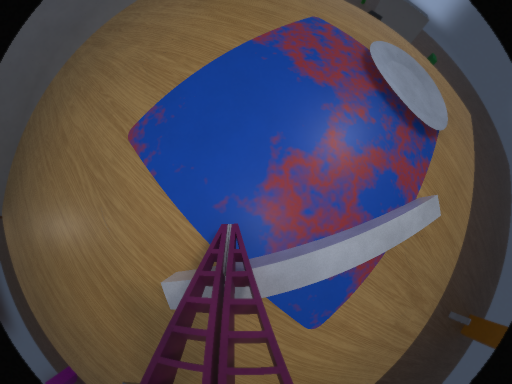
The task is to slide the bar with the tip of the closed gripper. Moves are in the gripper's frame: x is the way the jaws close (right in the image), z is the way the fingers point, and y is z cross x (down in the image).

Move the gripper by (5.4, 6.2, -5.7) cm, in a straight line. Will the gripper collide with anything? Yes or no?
Yes

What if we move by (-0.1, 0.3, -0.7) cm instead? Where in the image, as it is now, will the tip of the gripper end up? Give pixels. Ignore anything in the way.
(228, 235)
